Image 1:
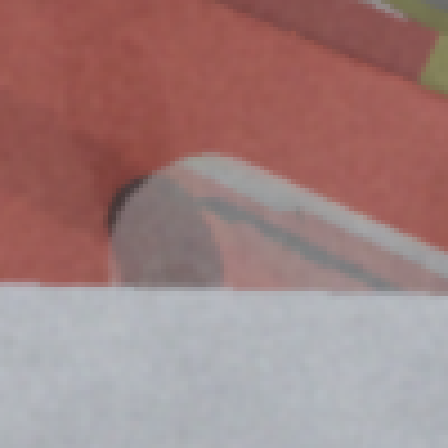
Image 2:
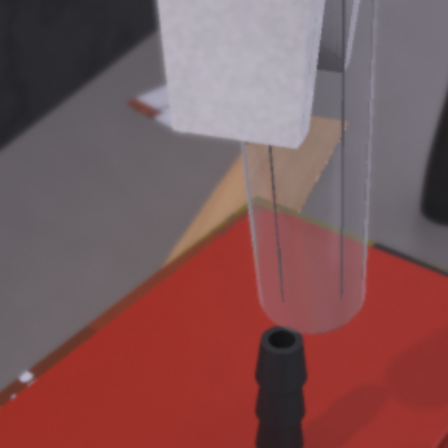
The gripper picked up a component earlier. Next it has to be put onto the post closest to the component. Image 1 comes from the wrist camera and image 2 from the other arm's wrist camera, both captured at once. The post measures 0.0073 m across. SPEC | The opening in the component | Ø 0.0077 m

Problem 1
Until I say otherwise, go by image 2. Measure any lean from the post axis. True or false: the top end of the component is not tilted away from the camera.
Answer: True
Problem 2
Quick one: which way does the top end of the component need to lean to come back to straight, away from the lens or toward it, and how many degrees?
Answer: Away from the lens, 13°
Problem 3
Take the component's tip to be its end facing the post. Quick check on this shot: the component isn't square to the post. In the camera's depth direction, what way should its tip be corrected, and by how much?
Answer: Toward the camera, 13°
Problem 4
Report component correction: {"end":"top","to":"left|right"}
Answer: {"end":"top","to":"right"}
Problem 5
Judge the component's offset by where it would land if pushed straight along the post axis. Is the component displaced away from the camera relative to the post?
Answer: No
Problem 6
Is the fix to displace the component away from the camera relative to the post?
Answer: Yes
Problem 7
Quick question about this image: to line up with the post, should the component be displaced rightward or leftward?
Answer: It should be displaced leftward.
